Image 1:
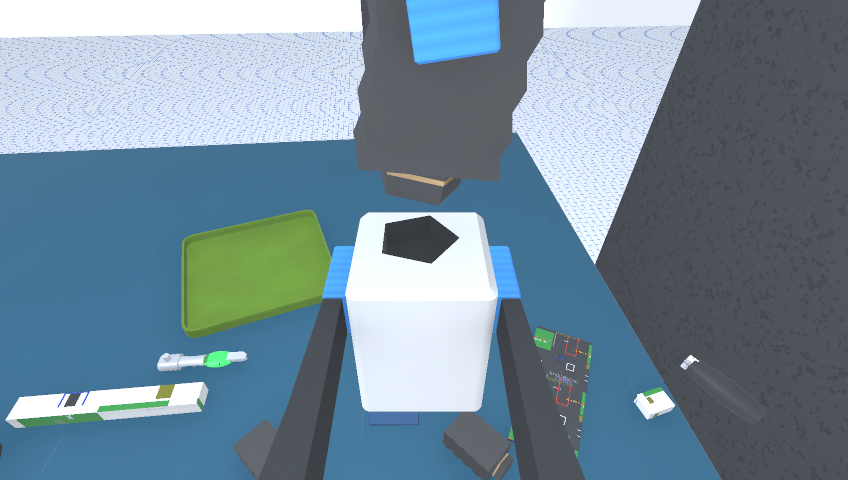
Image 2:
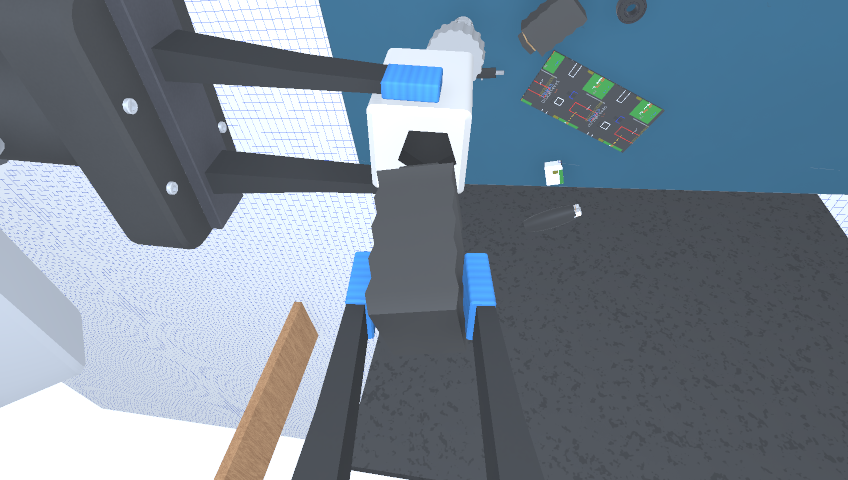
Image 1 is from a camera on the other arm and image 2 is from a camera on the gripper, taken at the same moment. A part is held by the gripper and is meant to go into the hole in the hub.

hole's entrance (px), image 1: [417, 237]
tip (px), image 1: [417, 185]
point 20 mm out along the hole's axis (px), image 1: [417, 170]
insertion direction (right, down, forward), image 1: [0.00, 0.80, 0.61]
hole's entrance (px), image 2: [427, 154]
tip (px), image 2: [423, 182]
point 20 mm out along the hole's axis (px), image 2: [421, 190]
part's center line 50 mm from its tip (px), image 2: [421, 326]
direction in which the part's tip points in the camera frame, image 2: [0.01, -0.83, 0.56]
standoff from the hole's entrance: 15.9 mm
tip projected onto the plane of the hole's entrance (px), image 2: [427, 153]
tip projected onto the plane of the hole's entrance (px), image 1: [417, 237]
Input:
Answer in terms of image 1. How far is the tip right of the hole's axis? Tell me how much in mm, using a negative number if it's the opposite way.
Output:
-0.1
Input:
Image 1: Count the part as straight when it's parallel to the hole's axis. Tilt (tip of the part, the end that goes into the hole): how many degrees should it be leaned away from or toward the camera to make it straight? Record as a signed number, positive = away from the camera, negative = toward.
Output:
5°
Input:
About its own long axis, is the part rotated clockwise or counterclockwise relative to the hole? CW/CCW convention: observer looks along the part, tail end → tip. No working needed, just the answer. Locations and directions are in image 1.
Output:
counterclockwise
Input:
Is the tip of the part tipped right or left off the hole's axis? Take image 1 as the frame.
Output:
left
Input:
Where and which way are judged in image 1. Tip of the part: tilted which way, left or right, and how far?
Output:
10° to the left
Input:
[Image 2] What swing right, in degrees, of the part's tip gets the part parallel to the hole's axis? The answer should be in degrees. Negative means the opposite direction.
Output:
6
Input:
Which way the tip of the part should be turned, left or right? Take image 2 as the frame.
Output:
It should be turned to the right.
